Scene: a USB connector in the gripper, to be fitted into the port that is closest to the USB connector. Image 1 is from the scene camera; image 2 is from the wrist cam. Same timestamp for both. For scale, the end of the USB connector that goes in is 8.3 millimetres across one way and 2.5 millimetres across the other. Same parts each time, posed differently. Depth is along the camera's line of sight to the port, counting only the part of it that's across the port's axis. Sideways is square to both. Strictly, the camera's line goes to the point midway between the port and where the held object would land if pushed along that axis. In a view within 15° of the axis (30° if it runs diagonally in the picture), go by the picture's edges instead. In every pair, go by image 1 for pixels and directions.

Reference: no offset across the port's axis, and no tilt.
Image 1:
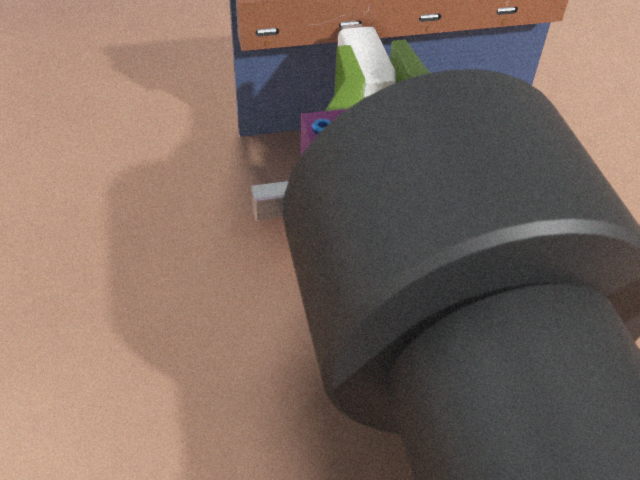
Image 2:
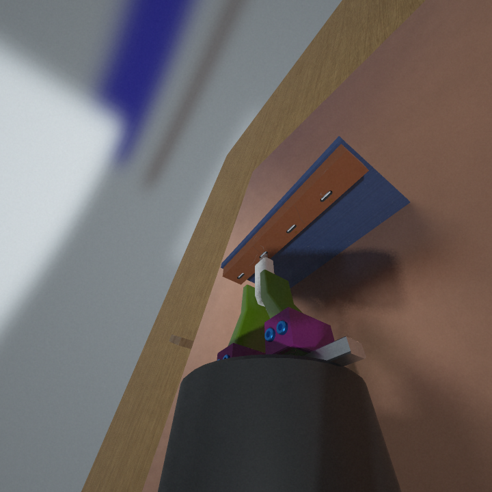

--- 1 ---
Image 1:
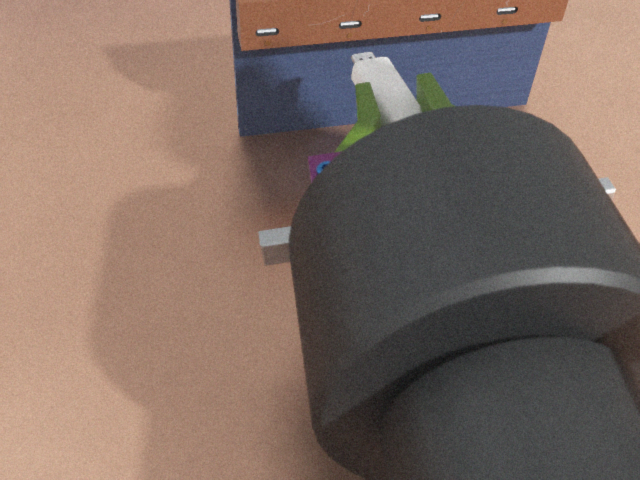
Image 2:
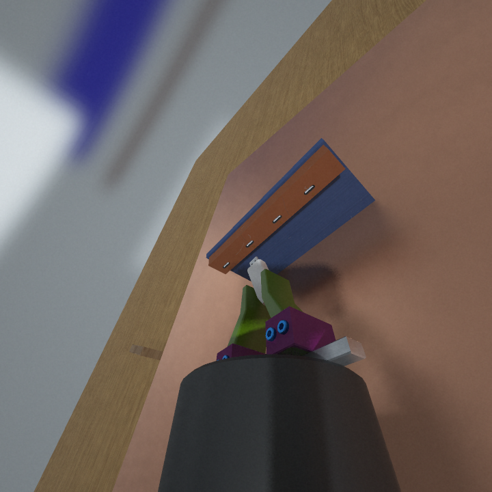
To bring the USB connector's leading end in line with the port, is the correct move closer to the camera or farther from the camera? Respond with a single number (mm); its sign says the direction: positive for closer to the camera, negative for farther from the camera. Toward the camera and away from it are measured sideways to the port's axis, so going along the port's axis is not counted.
1.7
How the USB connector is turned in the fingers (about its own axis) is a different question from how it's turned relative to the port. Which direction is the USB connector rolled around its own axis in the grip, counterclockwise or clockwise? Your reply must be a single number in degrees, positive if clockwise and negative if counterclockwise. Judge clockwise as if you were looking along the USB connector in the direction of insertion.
11
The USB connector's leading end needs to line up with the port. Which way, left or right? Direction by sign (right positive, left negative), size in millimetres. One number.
0.8
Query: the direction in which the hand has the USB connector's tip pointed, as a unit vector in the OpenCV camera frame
[-0.36, -0.75, 0.55]

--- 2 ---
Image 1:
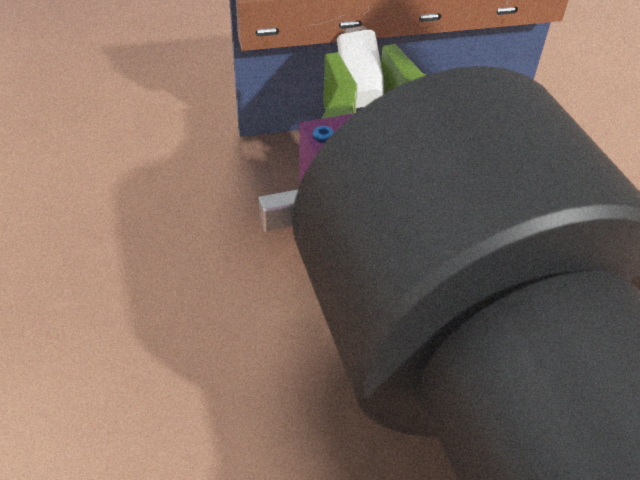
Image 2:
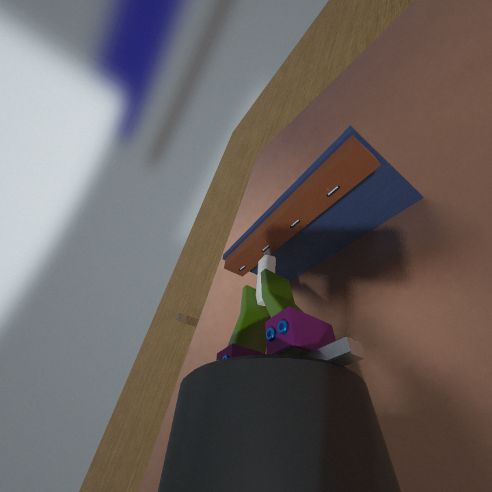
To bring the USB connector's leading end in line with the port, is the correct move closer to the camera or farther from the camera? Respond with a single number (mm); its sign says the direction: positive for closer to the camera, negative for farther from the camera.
1.0
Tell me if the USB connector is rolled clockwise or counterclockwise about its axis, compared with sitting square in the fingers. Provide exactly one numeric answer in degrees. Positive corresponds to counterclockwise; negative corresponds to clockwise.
12
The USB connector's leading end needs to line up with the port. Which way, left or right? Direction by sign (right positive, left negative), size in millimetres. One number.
-0.7
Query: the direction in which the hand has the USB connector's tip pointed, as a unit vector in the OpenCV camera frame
[-0.06, -0.76, 0.64]

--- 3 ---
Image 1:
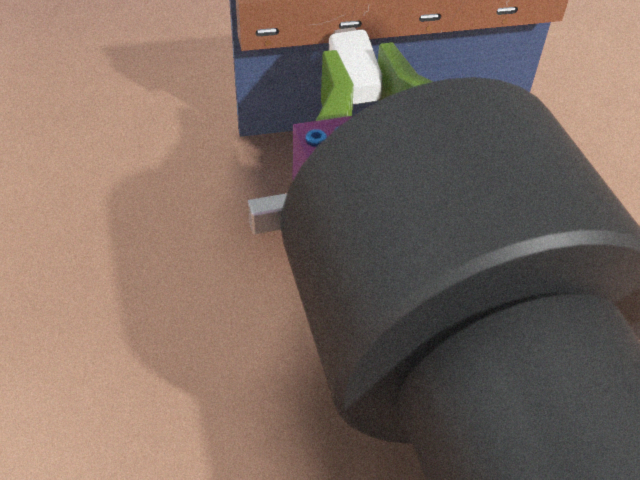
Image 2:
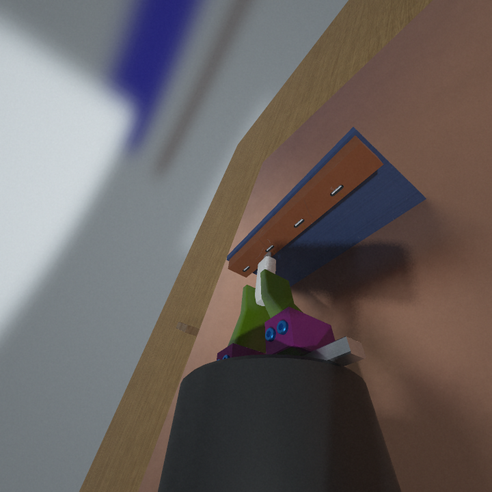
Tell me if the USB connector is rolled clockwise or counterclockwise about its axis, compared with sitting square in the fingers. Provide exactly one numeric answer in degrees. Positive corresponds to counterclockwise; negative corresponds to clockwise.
6
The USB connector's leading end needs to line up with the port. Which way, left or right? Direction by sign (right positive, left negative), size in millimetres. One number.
2.8
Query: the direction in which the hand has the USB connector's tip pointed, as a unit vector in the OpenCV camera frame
[-0.14, -0.72, 0.68]

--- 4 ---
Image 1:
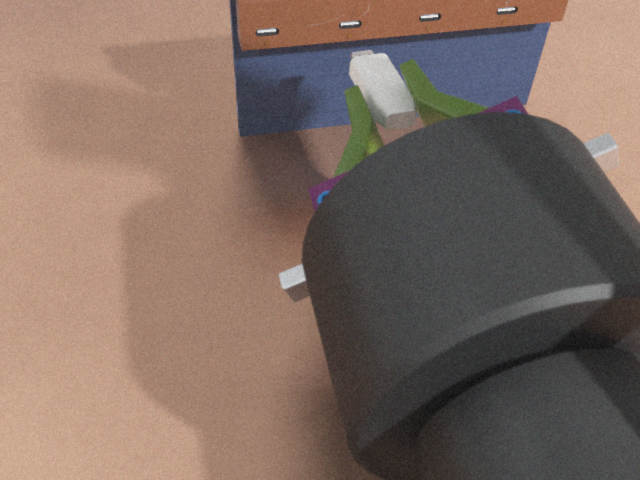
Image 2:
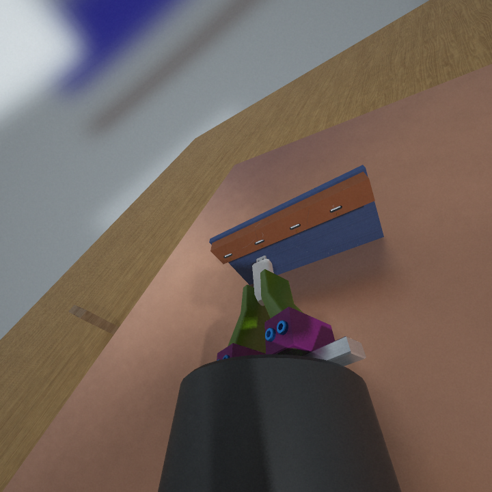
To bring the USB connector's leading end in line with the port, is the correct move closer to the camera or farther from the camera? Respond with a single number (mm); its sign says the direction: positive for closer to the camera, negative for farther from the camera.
1.8
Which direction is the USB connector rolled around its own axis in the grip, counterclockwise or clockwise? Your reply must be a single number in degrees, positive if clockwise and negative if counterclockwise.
25
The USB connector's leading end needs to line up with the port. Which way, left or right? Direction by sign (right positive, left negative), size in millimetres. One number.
0.7
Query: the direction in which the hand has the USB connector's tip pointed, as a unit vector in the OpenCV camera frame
[-0.28, -0.71, 0.65]
